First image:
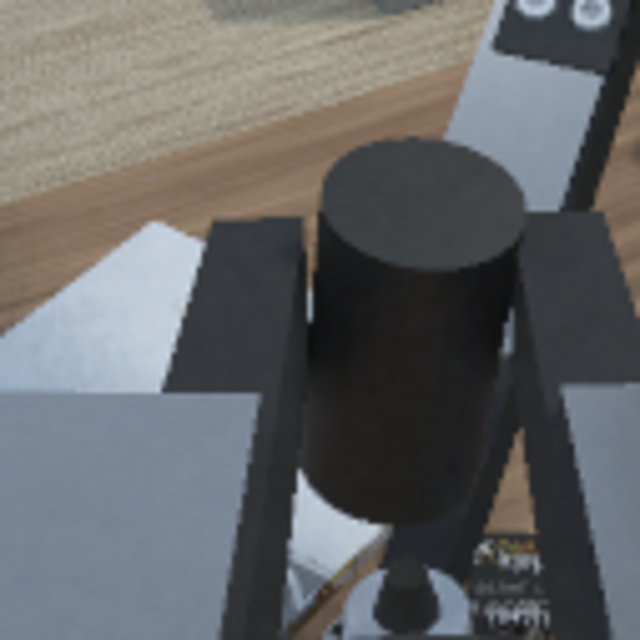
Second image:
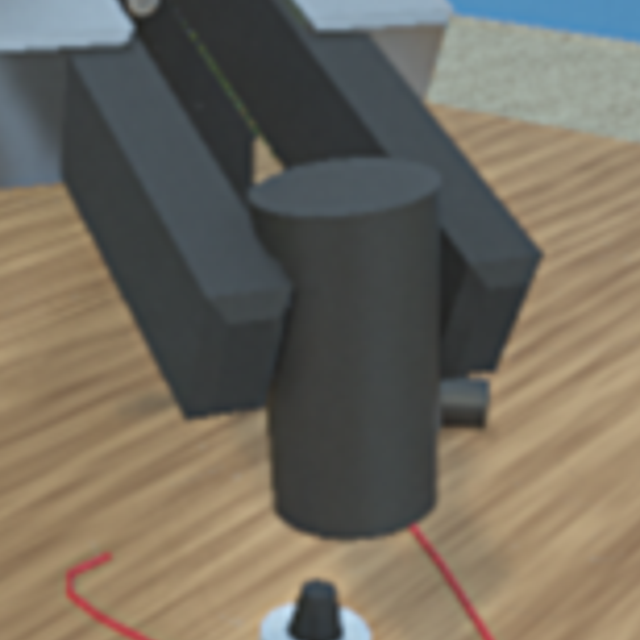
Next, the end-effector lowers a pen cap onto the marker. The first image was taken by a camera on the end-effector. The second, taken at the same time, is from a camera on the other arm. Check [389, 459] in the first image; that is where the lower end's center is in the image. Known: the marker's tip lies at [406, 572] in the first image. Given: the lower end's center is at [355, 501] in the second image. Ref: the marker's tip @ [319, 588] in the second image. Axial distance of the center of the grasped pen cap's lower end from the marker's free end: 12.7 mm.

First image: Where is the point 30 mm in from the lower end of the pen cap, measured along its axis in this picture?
[420, 225]

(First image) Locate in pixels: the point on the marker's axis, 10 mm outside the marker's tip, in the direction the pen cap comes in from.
[404, 504]

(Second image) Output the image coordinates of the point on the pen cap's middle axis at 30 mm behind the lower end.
[344, 216]

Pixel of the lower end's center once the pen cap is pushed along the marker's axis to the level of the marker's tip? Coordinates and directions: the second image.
[344, 601]

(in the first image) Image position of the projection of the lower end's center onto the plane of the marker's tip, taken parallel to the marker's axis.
[391, 546]

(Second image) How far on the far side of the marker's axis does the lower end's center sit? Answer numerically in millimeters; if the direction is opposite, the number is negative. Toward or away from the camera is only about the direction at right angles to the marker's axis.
-2

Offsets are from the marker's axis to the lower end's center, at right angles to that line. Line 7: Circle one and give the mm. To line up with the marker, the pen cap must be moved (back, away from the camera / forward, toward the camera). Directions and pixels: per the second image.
Back, away from the camera, 2 mm

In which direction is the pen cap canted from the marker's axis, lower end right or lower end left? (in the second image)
right

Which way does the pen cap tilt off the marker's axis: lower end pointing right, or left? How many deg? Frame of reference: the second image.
right, 7°

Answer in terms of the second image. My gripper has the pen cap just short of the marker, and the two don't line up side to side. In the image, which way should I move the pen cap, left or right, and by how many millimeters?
Left, 3 mm

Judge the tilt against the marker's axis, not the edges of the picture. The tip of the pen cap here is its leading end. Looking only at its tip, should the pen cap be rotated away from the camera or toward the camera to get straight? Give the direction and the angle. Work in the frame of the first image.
Toward the camera, 3°
